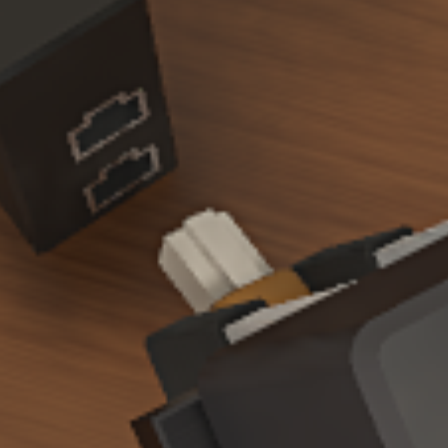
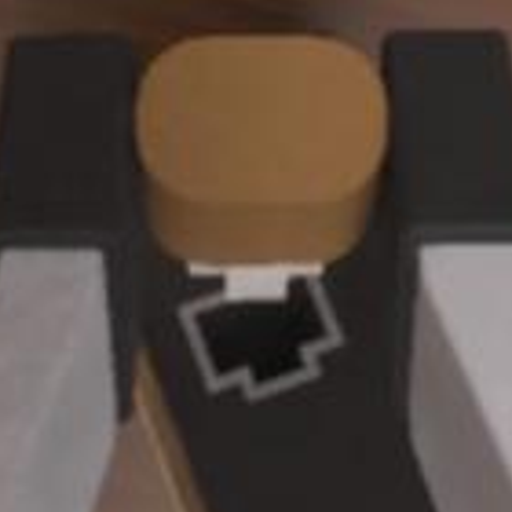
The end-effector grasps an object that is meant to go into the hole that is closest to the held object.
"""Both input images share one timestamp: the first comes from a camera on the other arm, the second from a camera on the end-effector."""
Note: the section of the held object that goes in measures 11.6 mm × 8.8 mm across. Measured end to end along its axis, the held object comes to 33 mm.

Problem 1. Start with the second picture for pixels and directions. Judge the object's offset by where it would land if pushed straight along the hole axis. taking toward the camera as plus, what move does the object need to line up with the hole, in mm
+2 mm

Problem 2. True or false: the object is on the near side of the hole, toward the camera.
False

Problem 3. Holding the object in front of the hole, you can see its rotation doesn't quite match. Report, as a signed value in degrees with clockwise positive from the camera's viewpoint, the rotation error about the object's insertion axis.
+20.1 degrees

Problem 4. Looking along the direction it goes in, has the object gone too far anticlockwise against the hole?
No

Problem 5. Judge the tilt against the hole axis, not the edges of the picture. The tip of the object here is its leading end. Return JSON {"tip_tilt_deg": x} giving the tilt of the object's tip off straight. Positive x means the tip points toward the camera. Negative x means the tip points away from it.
{"tip_tilt_deg": -2.1}
